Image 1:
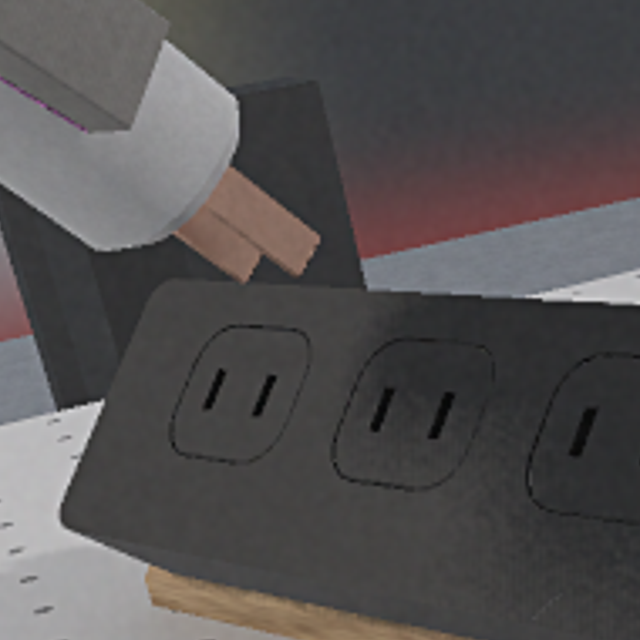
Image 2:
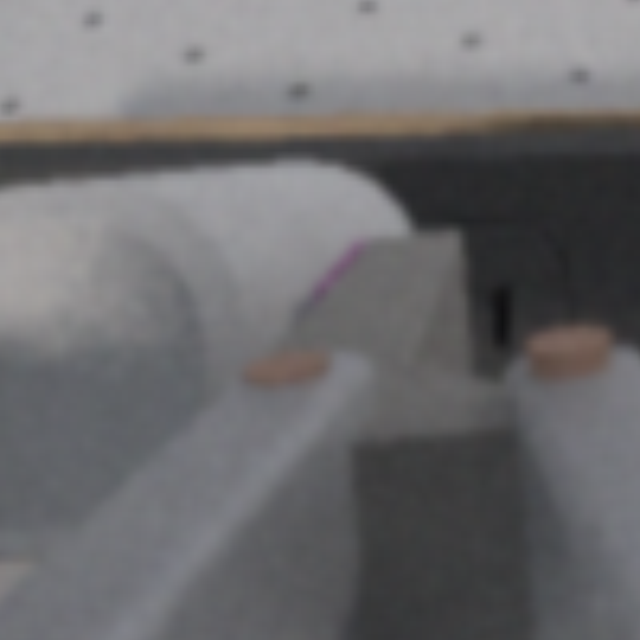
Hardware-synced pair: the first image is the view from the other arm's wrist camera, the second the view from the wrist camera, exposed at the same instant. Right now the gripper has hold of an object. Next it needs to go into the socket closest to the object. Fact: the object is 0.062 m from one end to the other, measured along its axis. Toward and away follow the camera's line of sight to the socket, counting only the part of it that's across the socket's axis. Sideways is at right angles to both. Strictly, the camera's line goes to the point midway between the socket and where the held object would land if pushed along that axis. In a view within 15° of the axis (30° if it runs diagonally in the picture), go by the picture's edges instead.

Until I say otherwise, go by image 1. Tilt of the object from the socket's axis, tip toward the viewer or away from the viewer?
Toward

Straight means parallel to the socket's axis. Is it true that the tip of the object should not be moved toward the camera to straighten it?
Yes

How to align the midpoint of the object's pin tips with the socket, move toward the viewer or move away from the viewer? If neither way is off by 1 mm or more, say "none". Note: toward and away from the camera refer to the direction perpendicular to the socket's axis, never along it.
Toward

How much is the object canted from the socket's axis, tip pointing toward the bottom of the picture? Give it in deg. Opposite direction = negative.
5

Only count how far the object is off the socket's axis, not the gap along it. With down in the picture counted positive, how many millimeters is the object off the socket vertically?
-8.4 mm

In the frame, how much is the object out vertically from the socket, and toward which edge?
8.4 mm, toward the top edge
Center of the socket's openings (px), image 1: (411, 412)
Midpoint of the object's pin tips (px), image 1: (281, 261)
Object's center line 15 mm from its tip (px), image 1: (191, 193)
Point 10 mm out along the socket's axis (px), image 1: (360, 382)
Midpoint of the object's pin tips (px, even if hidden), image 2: (351, 279)
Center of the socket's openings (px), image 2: (446, 318)
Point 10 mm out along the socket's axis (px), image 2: (431, 340)
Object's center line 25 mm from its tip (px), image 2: (255, 308)
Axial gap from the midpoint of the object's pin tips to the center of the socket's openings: 25.4 mm
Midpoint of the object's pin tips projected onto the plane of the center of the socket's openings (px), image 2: (401, 230)
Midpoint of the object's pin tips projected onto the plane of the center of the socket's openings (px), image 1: (413, 345)

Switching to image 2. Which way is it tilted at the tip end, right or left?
right
